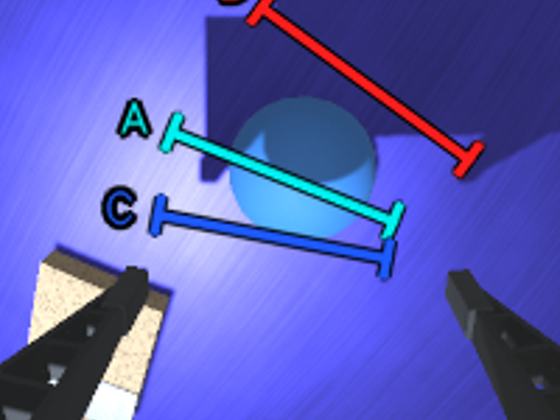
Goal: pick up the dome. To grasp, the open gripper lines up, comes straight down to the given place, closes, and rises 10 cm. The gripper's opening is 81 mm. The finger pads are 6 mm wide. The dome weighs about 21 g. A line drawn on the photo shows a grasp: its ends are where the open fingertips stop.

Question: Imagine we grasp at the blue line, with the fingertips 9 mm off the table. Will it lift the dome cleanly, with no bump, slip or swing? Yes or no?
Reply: No
